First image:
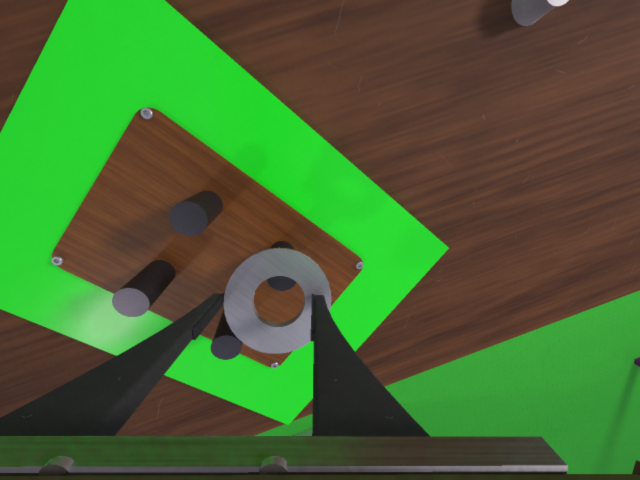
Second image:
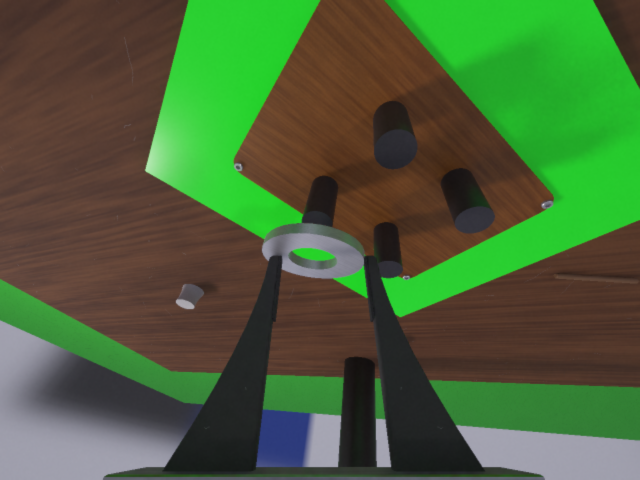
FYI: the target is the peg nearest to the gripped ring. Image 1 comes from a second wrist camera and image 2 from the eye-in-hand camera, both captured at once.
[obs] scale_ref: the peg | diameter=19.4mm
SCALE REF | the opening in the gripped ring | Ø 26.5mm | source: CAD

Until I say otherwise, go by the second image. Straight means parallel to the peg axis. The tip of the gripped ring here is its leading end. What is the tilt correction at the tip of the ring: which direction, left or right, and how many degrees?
Right, 3.2°
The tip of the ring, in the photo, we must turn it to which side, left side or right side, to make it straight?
right
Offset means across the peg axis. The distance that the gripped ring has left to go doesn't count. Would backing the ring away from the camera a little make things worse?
No
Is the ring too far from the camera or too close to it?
Too close to the camera, by 1.1 mm.
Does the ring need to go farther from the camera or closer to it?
Farther from the camera, by 1.1 mm.
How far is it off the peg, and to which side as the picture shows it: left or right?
1.6 mm to the right
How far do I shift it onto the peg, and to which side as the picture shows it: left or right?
1.6 mm to the left
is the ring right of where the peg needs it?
yes
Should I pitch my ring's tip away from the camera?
Yes.
